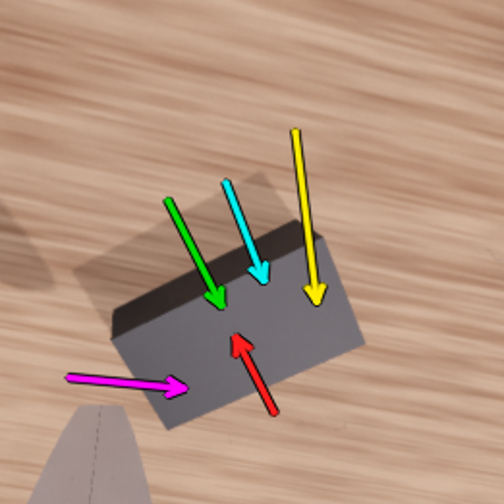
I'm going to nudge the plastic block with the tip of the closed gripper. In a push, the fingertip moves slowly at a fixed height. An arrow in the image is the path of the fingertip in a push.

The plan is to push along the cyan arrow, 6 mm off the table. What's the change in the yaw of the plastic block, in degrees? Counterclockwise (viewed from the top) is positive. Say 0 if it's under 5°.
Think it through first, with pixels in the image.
The push goes from [225, 182] to [264, 280].
In the image, it goes mostly down.
The center of mass is at [231, 325]. Projected to the push's height, it's at [226, 317].
The push's line passes right of the center of mass.
Pushing down, right of the center of mass, turns it clockwise.
Answer: -24
